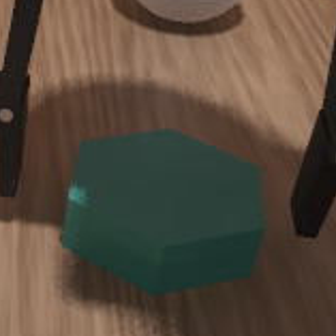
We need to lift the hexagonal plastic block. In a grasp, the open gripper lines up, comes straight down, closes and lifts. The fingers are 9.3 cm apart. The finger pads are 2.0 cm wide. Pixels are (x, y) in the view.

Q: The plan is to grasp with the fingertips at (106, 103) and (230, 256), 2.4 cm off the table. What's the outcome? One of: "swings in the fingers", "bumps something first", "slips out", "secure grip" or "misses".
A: misses
